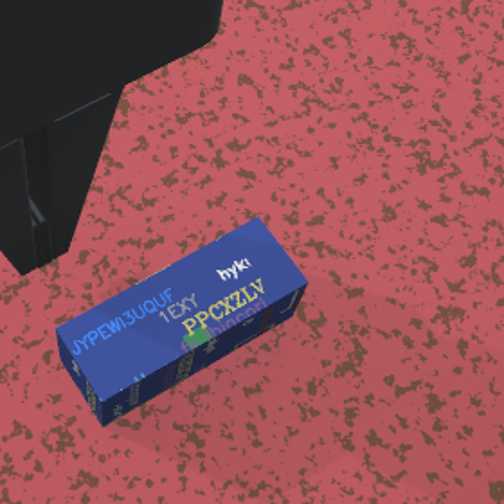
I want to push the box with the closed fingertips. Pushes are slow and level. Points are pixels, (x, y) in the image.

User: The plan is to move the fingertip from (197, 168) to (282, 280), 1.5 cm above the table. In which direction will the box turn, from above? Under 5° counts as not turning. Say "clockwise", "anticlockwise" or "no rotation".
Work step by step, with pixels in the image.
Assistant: In the image, it goes mostly down.
The center of mass is at (180, 322). Projected to the push's height, it's at (181, 317).
The push's line passes right of the center of mass.
Pushing down, right of the center of mass, turns it clockwise.
Answer: clockwise
